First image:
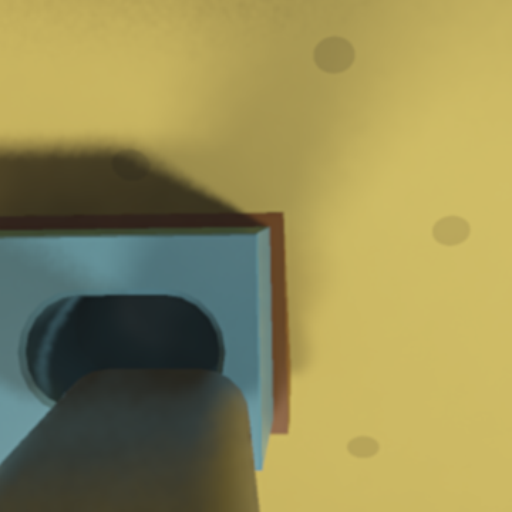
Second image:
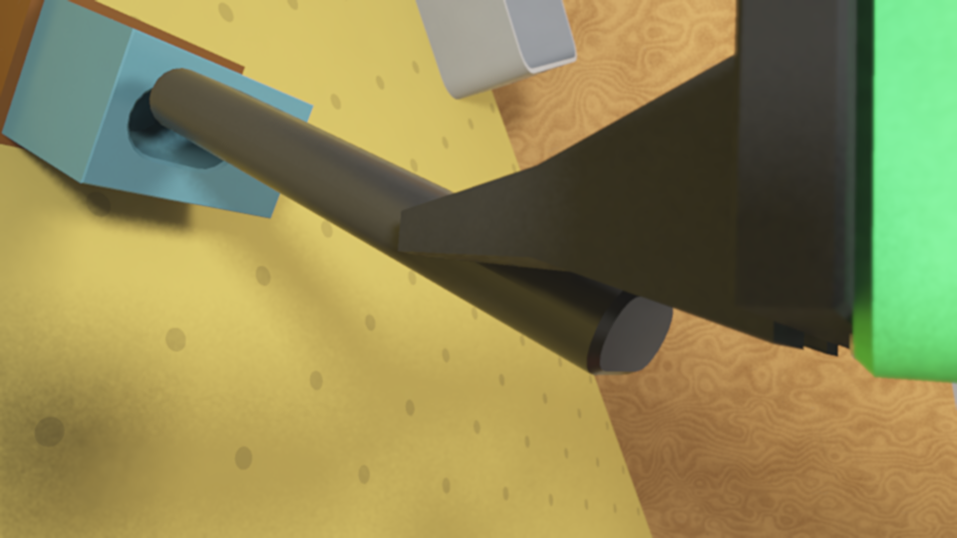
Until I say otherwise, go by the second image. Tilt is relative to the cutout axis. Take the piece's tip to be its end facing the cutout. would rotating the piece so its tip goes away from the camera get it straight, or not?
no
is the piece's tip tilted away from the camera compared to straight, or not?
yes
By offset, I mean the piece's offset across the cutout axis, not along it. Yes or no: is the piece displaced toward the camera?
Yes
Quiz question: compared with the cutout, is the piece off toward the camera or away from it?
Toward it
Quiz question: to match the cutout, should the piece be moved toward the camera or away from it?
Away from it
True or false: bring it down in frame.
True
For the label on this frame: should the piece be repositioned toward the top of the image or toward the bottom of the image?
Bottom
